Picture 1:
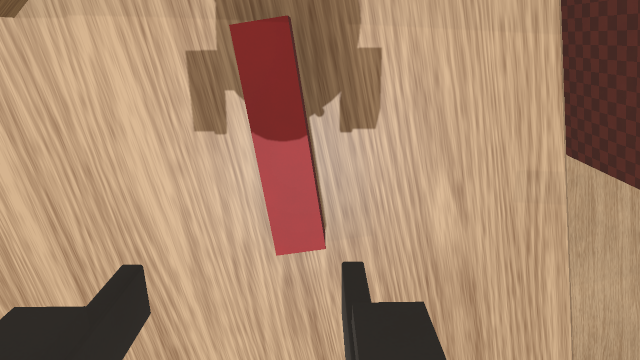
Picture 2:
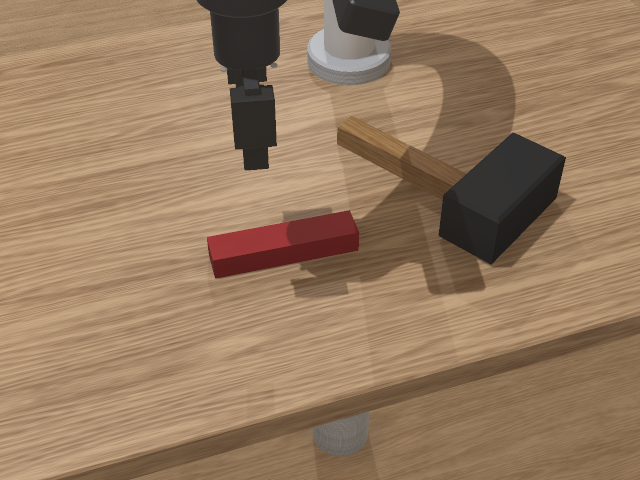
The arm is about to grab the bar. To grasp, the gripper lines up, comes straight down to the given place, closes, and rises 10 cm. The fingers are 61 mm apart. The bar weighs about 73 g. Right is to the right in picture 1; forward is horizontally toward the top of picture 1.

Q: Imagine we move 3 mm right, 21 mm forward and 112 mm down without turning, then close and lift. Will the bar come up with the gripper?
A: Yes

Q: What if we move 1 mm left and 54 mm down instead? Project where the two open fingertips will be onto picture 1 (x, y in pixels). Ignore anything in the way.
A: (193, 220) and (333, 218)

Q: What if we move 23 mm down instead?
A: (171, 254) and (338, 251)

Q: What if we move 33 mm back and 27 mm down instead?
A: (184, 323) and (336, 321)

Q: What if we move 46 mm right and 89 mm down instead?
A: (304, 192) and (423, 191)

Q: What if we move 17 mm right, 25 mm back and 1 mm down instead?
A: (210, 351) and (391, 349)
